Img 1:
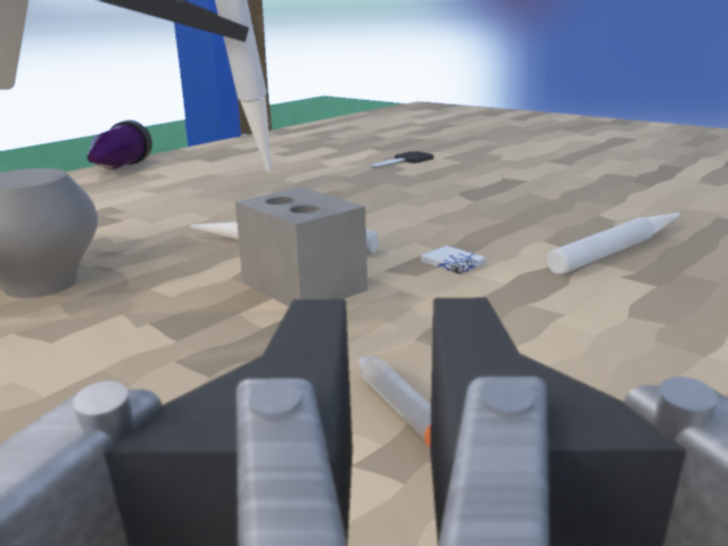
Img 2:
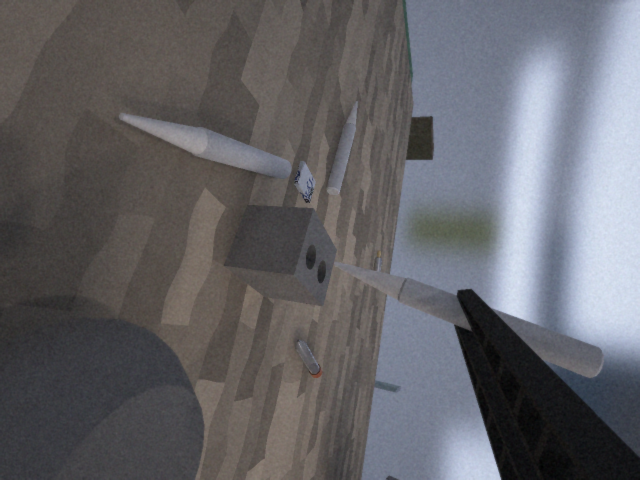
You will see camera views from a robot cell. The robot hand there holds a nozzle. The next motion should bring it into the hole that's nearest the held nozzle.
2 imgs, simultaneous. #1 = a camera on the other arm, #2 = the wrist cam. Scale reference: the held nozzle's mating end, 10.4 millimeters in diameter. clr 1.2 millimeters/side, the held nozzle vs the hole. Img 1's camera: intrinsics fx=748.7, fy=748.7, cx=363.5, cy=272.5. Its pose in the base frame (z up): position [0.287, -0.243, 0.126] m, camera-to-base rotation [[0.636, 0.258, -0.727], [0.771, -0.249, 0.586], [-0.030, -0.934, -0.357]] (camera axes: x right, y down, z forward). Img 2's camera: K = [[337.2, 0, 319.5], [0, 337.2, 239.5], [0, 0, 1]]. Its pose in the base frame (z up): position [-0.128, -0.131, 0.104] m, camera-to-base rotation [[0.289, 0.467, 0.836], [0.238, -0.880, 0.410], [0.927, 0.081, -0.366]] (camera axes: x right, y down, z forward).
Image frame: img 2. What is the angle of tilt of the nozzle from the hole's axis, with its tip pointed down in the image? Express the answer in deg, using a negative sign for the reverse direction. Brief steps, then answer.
Tip at (334, 263)
50 mm back along its center line: (440, 303)
If it were straight, that would be at (446, 276)
The difference has a component of 28.4 px down in the image
At about 2.38 px/mm, that's 28.4 / 2.38 = 11.9 mm
Its tail end leans asin(11.9 / 50) = 14° that way, so its tip points up in the image
Answer: -14

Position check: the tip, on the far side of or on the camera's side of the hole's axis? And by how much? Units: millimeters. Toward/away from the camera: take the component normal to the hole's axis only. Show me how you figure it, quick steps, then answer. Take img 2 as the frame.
Img 2: tip at (334, 263), hole at (311, 257)
Img 1: tip at (269, 170), hole at (279, 200)
Let g be the gap along the axis, d the offset away from img 2's camera, and s the offset downward in img 2
s ≈ 1.9 mm
In img 2 it looks 11.5 mm out along the axis: 0.92 g + 0.39 d = 11.5
In img 1 it looks -3.5 mm across the axis (right is positive): 0.82 d - 0.57 s = -3.5
Solving: g = 13.7 mm, d = -2.9 mm
Answer: camera's side, 2.9 mm

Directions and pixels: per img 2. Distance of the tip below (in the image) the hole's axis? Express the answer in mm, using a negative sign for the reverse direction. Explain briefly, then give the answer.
Tip at (334, 263), hole at (311, 257)
Gap along the axis ≈ 13.8 mm
Pushed straight in, it lands at (308, 260)
Its miss has a component of 3.8 px down in the image
Scale that way ≈ 2.02 px/mm
Offset = 3.8 / 2.02 = 1.9 mm
Answer: +1.9

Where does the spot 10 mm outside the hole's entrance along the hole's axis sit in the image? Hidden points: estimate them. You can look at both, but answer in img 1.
(277, 178)

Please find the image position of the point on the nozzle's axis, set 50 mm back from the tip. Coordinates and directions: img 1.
(243, 56)

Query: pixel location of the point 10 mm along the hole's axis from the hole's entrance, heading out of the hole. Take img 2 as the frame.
(329, 259)

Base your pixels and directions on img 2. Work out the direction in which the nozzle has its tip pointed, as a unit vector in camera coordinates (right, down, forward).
[-0.88, -0.32, 0.36]

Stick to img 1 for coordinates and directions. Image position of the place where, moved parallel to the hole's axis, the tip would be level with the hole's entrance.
(271, 201)
